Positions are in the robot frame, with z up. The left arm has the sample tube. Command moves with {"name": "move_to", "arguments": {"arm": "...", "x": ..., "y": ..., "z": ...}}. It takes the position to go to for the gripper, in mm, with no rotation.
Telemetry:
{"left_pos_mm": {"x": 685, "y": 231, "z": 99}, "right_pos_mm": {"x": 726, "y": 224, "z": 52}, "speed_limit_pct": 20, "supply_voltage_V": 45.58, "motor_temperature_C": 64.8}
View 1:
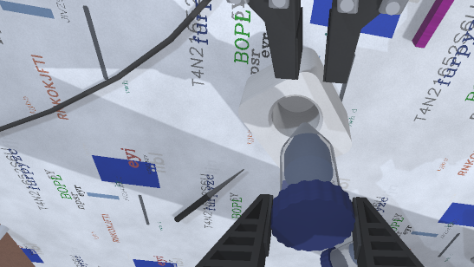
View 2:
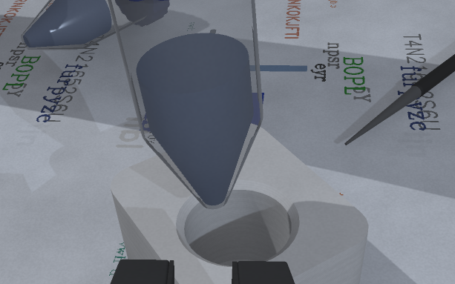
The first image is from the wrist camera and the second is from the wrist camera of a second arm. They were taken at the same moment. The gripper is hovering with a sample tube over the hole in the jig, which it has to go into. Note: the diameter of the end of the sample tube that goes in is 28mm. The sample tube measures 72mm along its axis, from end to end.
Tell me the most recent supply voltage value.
45.58 V
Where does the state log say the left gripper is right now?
{"x": 685, "y": 231, "z": 99}
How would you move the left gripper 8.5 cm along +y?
{"name": "move_to", "arguments": {"arm": "left", "x": 685, "y": 316, "z": 99}}
